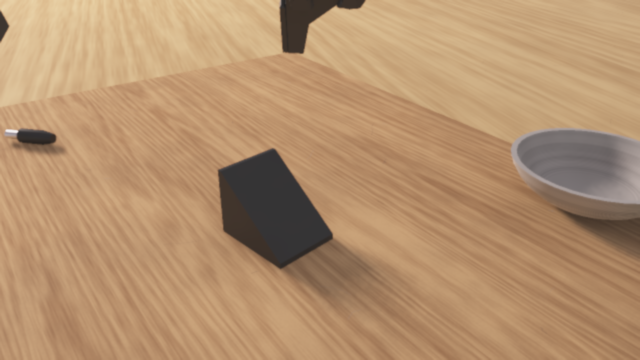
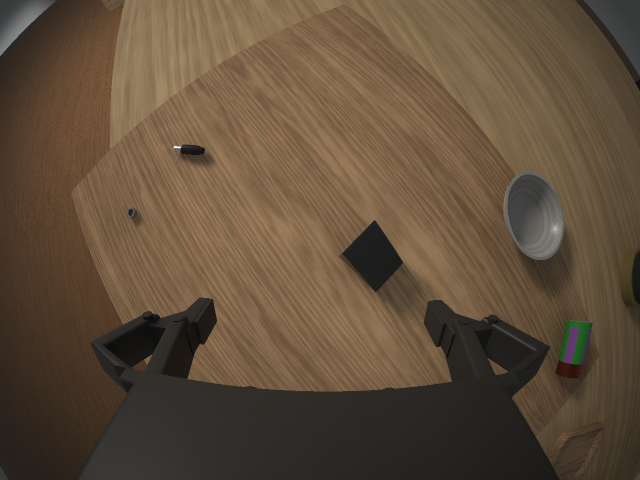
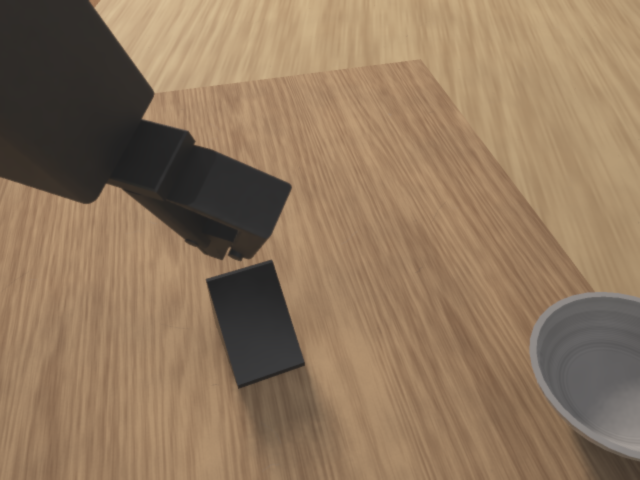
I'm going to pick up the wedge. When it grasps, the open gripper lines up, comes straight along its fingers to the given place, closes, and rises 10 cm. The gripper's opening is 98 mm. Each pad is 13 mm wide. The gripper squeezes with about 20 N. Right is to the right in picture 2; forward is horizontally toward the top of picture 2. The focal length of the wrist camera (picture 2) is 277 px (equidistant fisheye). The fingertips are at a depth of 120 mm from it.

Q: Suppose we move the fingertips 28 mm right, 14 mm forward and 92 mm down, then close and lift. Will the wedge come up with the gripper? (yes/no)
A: no
